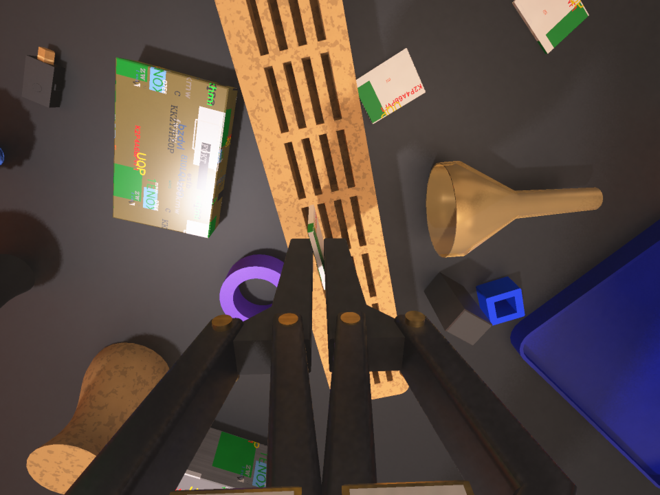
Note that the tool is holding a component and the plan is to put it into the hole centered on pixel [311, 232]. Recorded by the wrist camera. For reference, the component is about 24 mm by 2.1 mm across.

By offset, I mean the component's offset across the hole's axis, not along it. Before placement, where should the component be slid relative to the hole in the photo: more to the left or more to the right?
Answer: It should be slid more to the left.

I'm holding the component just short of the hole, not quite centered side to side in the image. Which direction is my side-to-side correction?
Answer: Leftward.

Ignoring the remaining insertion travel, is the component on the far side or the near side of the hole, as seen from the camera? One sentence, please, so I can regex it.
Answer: It is on the near side.

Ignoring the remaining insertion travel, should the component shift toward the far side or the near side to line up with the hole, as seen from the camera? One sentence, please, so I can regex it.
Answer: It should shift toward the far side.

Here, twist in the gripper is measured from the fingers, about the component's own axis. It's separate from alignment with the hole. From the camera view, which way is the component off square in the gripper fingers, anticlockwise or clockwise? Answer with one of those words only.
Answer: anticlockwise
